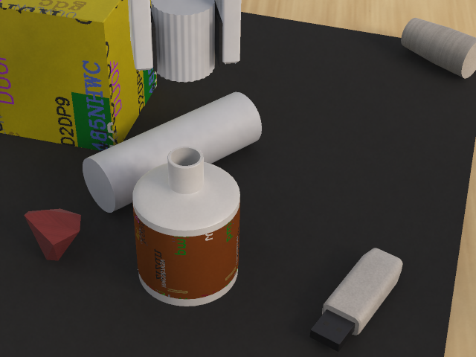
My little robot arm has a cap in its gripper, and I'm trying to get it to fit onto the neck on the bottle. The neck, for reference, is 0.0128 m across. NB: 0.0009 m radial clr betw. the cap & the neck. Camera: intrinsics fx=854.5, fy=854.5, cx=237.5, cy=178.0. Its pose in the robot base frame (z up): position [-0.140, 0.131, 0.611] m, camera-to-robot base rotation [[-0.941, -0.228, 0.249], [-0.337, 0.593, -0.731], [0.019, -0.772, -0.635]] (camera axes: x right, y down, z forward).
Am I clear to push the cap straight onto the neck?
Yes. It's lined up and straight, so push it straight on.
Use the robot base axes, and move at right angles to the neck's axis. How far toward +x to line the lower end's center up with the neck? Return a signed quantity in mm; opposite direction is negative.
+0.2
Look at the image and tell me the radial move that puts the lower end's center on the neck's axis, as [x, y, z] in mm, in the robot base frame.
[0.2, 0.6, 0.0]
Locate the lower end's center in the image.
[184, 65]
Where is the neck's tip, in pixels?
[185, 156]
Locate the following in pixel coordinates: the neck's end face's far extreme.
[185, 145]
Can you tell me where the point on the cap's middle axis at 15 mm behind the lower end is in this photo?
[183, 25]
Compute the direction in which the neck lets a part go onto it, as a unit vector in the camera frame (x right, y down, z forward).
[-0.02, 0.77, 0.63]
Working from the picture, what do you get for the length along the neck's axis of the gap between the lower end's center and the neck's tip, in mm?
37.5
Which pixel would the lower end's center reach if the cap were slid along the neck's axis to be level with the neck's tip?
[186, 155]
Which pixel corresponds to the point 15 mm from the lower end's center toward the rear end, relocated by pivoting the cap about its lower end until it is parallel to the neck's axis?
[183, 24]
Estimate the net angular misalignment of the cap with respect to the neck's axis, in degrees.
0
